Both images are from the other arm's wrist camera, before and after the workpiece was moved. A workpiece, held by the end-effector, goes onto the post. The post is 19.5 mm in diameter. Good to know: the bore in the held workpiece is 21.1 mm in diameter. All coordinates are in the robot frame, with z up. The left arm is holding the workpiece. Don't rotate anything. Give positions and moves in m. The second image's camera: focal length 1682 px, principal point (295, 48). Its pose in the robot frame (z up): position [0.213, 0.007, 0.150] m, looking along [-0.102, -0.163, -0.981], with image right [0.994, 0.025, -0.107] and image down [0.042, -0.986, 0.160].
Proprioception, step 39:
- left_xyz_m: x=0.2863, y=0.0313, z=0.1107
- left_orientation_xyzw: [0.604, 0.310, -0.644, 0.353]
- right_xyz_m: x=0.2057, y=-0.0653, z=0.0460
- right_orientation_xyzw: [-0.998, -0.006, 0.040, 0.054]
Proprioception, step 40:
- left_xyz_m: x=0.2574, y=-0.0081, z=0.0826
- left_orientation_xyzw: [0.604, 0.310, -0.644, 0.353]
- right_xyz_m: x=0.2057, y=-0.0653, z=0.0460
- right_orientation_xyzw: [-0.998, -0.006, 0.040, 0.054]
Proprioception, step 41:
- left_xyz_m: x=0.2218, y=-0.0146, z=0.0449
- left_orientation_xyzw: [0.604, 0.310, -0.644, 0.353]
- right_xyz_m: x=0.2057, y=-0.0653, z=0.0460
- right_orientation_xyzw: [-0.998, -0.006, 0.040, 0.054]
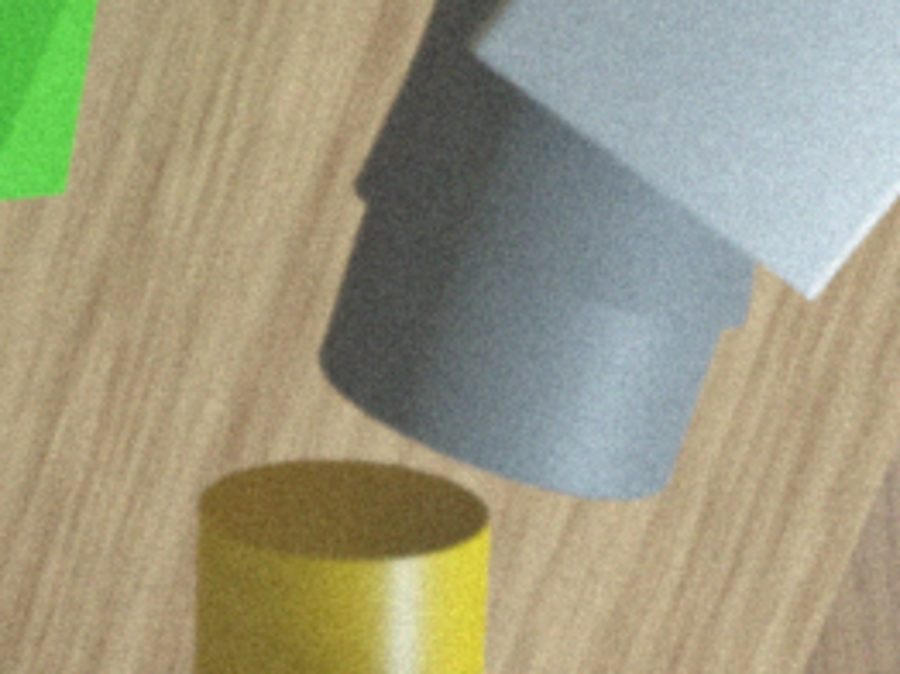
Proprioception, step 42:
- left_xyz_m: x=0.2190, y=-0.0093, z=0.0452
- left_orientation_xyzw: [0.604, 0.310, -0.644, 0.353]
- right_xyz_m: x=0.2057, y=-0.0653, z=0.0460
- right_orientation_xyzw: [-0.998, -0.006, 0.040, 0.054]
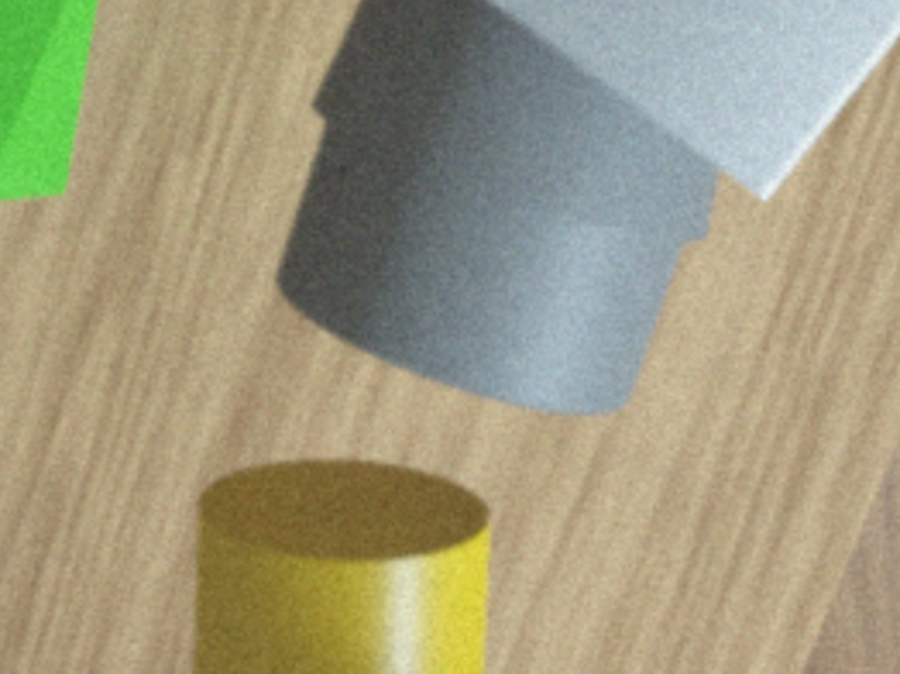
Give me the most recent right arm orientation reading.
[-0.998, -0.006, 0.040, 0.054]
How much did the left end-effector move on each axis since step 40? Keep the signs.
x=-0.0384, y=-0.0012, z=-0.0374
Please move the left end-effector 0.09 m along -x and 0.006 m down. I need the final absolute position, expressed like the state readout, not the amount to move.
x=0.1290, y=-0.0093, z=0.0392
